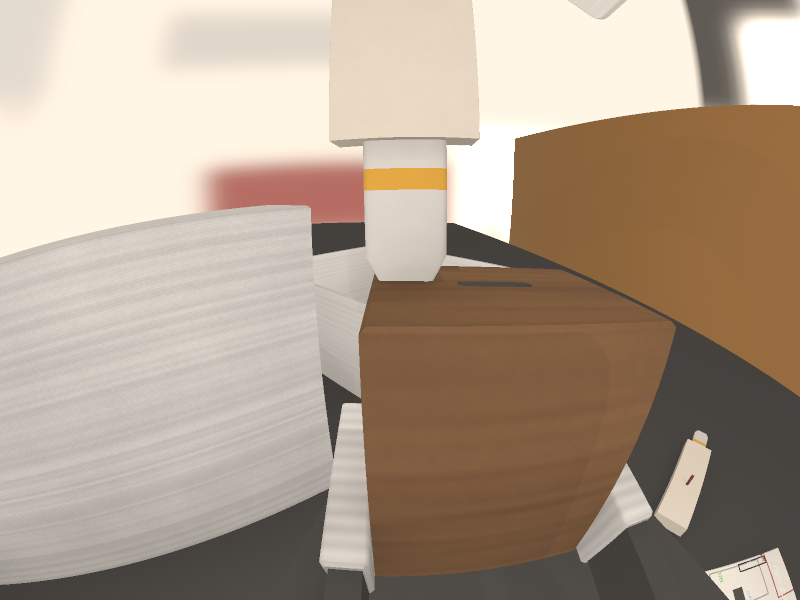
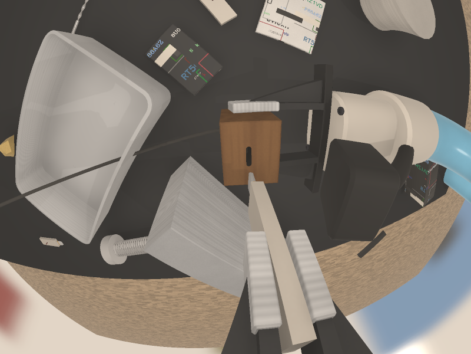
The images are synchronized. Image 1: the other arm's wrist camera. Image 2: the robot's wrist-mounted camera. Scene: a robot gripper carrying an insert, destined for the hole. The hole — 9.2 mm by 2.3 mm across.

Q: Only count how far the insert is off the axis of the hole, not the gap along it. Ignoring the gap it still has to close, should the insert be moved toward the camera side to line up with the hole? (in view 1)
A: No

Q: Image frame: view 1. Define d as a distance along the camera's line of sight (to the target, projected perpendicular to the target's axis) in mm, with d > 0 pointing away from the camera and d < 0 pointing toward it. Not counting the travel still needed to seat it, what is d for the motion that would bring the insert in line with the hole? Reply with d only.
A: 2

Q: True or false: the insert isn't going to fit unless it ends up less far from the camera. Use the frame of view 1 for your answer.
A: False

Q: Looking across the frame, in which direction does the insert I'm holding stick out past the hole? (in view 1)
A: To the left.

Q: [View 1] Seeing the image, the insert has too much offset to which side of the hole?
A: The left

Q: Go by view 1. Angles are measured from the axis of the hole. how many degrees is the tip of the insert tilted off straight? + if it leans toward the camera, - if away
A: -2°

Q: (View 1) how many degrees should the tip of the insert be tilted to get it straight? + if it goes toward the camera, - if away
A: +2°

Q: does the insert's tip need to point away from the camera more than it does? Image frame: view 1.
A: no
